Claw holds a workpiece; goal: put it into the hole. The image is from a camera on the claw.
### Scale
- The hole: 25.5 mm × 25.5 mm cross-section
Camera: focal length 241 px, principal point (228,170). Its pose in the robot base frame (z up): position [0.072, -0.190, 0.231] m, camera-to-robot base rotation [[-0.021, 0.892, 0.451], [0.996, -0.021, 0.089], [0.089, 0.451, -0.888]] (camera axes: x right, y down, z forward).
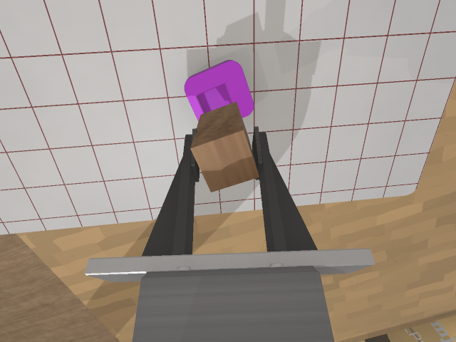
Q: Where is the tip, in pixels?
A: (225,125)
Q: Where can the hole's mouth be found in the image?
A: (216,104)
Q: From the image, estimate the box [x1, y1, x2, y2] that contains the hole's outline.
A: [196, 84, 235, 123]
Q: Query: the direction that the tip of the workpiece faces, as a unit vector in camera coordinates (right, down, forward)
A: [-0.02, -0.47, 0.88]
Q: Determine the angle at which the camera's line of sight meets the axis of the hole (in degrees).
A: 12°
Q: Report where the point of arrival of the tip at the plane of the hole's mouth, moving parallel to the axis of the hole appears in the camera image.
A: (220,108)
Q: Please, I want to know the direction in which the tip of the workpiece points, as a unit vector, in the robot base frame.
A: [-0.02, 0.07, -1.00]
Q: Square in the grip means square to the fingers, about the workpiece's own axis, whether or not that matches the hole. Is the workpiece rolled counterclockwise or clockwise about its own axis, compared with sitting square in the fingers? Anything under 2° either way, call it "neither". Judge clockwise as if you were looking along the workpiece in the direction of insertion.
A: Counterclockwise
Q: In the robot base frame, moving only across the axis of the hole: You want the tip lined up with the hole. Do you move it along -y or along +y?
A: -y
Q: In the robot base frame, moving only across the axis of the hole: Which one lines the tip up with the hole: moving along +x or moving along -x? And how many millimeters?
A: -x, 3.3 mm
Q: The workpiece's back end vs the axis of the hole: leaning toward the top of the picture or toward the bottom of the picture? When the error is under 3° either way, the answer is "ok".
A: ok
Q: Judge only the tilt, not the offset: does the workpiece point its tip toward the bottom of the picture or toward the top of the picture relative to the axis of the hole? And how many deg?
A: Up, 1°
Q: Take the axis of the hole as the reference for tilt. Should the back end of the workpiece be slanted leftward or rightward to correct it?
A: It should be slanted rightward.
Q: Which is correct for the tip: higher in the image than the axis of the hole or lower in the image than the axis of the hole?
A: Lower
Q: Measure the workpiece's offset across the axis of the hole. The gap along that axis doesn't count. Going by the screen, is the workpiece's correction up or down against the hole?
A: The correction is up on the screen.
